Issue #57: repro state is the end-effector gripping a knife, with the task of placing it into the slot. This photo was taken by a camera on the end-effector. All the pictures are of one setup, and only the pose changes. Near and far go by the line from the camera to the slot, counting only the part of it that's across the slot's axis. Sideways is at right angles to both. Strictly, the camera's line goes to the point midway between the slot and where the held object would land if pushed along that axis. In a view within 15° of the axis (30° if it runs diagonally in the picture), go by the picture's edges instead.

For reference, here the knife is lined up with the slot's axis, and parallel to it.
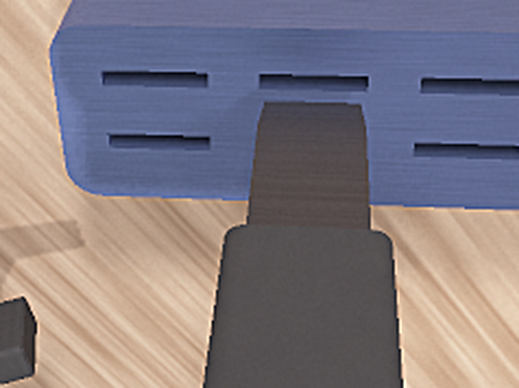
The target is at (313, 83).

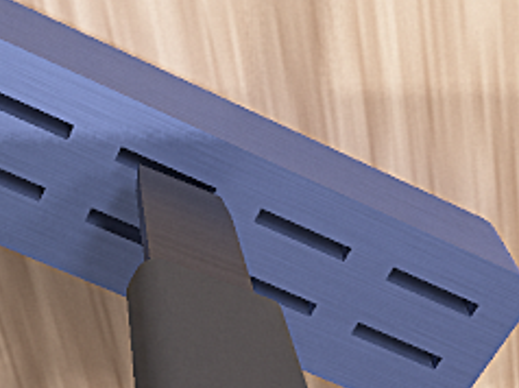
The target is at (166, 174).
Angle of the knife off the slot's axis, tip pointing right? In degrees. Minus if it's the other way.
-7
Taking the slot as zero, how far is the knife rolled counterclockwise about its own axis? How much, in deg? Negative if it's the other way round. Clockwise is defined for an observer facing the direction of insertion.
-1

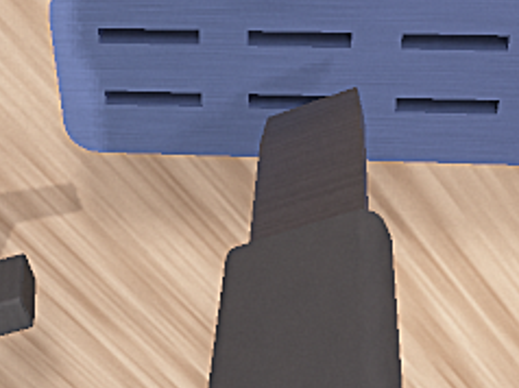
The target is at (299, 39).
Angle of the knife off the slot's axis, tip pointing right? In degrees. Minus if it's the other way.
0
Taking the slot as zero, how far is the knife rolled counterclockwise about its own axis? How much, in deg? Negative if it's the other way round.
24
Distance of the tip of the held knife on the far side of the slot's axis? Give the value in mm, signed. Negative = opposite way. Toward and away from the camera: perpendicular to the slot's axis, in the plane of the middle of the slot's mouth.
2.1

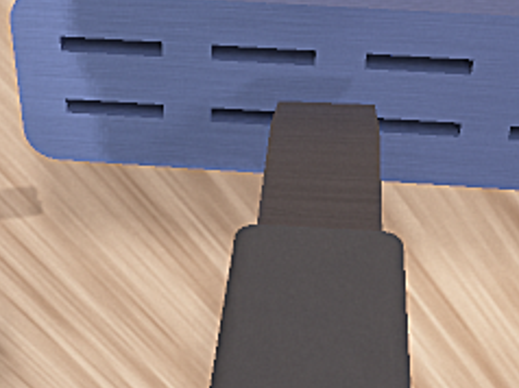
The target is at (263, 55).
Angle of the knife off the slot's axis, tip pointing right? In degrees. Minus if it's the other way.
1
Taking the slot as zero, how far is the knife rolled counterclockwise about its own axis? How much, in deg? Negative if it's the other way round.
2
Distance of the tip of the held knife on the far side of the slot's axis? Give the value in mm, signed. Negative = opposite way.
0.3

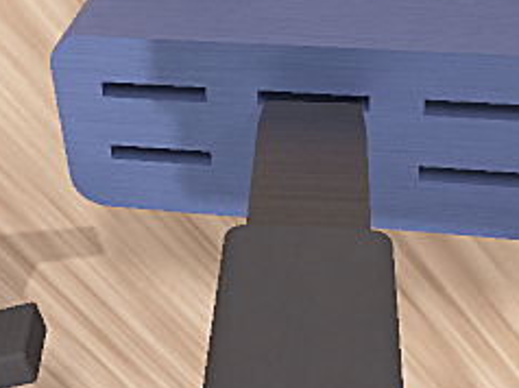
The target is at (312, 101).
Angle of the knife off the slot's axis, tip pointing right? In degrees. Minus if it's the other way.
-6
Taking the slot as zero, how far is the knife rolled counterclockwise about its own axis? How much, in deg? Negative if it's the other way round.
-2
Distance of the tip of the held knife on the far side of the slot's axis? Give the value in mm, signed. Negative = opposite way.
0.0

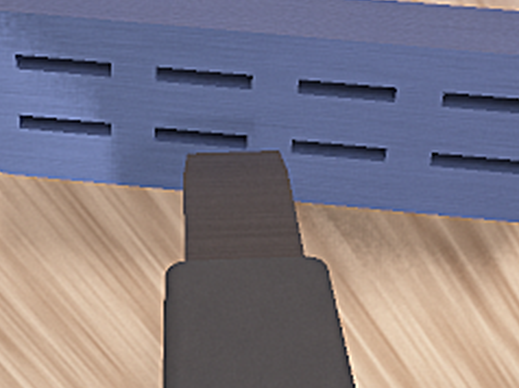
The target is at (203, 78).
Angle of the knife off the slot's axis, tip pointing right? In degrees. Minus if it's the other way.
-7
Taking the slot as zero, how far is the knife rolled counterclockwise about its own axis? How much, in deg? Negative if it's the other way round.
4
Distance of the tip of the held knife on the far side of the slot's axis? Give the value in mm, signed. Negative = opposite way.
1.1

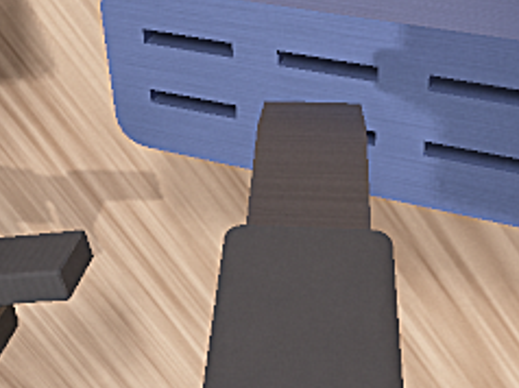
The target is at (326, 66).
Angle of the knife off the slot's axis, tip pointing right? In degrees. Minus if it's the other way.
-17
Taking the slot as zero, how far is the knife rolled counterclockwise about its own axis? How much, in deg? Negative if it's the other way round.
-2

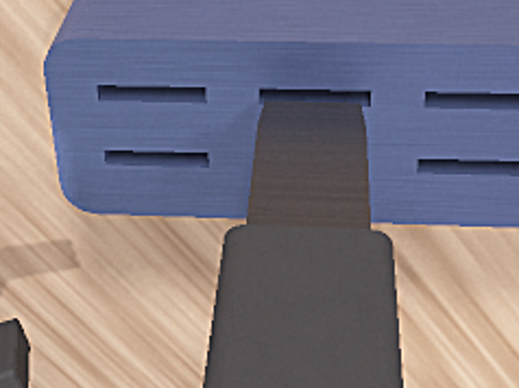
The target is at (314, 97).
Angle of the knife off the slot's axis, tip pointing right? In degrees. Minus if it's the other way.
0
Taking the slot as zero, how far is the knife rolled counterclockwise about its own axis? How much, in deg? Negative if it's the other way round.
0
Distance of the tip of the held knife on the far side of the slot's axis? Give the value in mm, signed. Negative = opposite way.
0.2
